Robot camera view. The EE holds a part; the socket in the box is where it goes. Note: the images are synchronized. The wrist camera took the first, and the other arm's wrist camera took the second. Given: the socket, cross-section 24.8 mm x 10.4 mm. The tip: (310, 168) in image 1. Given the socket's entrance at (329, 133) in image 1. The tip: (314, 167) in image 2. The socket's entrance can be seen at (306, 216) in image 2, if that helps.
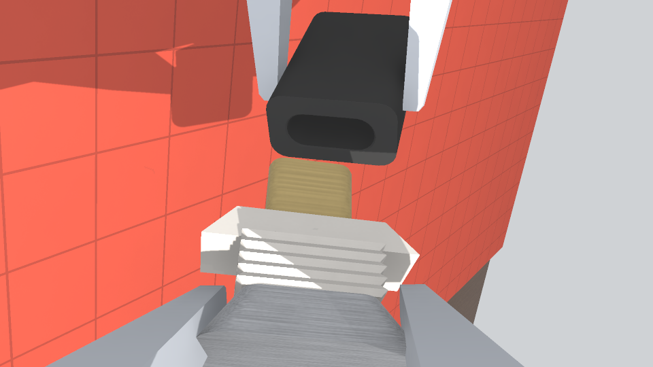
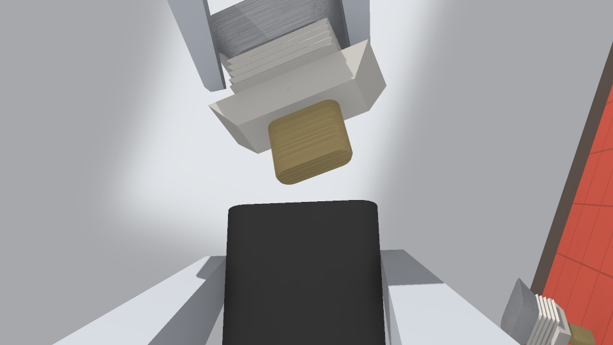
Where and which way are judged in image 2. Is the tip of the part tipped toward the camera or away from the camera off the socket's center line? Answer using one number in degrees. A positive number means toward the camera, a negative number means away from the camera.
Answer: +16

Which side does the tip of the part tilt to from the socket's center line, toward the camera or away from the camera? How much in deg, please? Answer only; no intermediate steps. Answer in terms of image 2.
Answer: Toward, 16°

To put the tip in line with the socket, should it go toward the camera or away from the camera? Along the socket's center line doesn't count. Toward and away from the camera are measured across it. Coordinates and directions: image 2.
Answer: Toward

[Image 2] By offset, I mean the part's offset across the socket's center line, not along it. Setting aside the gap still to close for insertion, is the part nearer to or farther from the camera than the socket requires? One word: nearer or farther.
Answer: farther

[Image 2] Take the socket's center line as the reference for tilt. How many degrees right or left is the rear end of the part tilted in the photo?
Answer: 9° left.

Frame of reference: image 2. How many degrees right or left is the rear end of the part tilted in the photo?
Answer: 9° left.

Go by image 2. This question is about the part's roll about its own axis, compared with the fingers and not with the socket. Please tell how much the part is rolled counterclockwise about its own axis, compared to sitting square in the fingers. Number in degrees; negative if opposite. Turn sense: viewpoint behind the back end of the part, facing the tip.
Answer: -14

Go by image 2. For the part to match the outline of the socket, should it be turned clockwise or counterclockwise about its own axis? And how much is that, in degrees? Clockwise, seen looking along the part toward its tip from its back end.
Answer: Counterclockwise, 15°

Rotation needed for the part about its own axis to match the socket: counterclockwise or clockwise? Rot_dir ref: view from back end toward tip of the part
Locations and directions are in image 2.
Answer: Counterclockwise
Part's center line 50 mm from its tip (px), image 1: (302, 354)
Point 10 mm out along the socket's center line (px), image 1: (321, 154)
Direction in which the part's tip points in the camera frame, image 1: [0.02, -0.82, 0.58]
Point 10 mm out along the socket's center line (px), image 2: (306, 179)
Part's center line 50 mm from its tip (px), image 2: (288, 47)
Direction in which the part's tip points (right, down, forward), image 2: [0.16, 0.77, -0.62]
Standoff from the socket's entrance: 14.1 mm
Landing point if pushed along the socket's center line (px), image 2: (315, 218)
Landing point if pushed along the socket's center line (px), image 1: (322, 138)

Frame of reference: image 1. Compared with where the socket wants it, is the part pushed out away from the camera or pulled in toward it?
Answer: Pushed out

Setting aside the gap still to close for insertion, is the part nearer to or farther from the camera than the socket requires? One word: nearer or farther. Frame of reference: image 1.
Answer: farther
